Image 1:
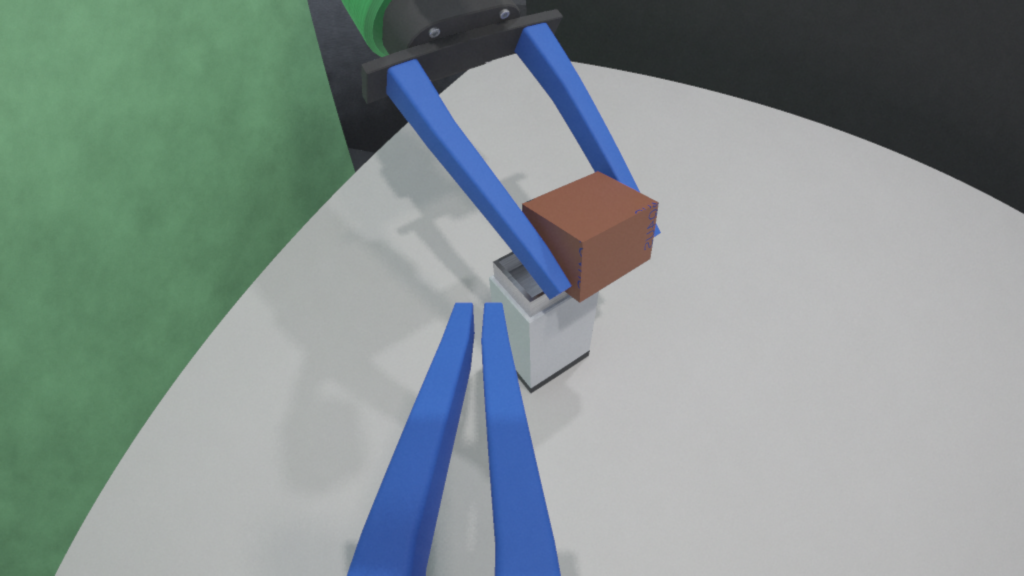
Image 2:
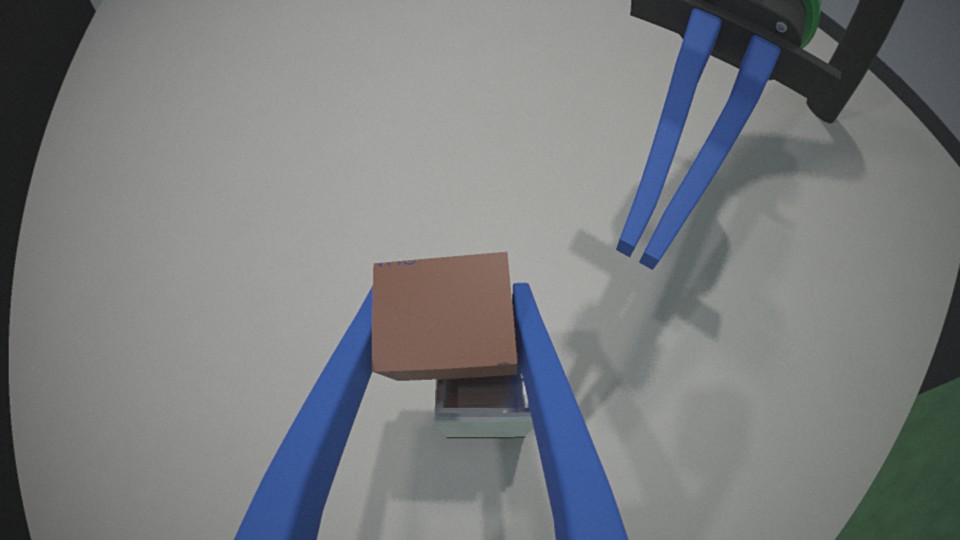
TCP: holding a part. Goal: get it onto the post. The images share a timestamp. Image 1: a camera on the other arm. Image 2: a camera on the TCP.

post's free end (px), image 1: (544, 262)
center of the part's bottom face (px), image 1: (588, 260)
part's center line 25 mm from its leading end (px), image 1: (591, 208)
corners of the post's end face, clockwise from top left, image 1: (492, 261), (557, 227), (597, 263), (530, 302)
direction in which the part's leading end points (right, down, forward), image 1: [0.05, 0.75, 0.66]
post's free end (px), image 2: (488, 374)
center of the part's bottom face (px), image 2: (454, 331)
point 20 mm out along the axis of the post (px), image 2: (489, 358)
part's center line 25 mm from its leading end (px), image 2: (441, 313)
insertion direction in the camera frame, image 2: [0.00, 0.47, 0.88]
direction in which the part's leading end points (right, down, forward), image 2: [0.08, 0.34, 0.94]
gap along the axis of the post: 5.7 mm
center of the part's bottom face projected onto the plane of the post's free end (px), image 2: (454, 336)
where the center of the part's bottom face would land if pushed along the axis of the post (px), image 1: (587, 269)
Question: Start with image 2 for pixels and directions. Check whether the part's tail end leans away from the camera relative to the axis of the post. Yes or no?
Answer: no
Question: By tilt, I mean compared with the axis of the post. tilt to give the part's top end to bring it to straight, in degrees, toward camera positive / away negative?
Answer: -8°
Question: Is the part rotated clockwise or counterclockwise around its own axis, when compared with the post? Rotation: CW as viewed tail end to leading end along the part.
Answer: counterclockwise
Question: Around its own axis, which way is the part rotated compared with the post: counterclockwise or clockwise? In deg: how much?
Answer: counterclockwise, 3°
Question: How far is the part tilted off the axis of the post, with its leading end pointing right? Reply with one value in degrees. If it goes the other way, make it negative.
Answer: 5
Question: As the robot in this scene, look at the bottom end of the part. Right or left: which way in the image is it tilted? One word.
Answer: right
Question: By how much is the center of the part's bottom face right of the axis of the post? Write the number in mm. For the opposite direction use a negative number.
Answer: -10.7
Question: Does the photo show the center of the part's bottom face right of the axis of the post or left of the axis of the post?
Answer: left
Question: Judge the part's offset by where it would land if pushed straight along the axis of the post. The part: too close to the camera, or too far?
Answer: Too far
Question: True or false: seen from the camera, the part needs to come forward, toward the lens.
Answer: True
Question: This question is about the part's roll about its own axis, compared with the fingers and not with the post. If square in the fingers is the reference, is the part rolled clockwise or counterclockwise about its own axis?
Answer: counterclockwise
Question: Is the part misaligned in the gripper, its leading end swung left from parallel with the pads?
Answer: no
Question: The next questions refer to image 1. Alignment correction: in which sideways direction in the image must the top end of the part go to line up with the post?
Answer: Right
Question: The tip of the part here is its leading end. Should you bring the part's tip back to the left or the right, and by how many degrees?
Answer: The left, 2°
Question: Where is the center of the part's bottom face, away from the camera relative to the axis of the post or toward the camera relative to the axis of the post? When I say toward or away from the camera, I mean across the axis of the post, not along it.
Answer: toward
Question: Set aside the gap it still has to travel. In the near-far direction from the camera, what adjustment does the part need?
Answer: Move it farther from the camera.
